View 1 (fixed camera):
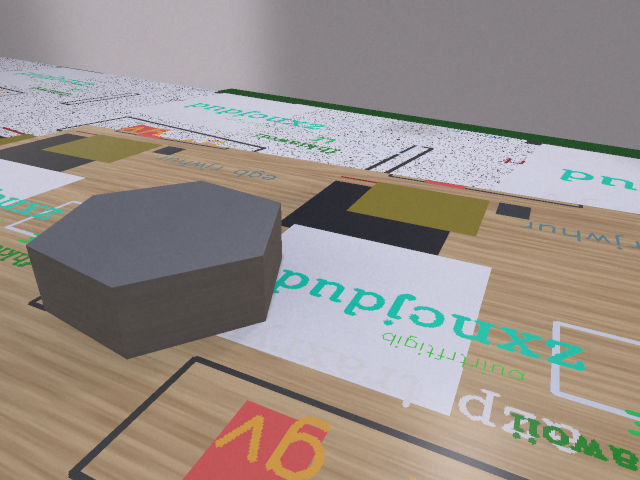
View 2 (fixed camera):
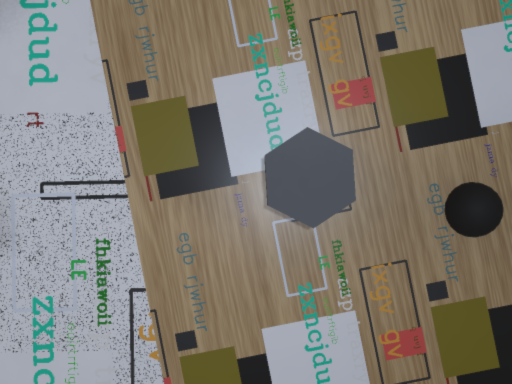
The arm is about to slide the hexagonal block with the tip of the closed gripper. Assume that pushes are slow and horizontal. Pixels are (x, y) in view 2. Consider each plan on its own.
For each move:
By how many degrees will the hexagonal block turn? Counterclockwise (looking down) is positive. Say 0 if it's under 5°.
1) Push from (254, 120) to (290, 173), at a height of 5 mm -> 15
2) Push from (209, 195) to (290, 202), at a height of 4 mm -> 17
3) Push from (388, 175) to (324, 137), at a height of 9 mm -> 26
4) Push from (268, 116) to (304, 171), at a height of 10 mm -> 0
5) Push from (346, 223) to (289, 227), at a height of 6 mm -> -20
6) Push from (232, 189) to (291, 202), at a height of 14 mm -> 19
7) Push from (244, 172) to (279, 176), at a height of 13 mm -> 0
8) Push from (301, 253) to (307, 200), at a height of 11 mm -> 0
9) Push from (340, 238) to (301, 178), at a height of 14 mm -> -15
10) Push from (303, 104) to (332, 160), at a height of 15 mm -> -21
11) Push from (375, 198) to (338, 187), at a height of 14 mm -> 0
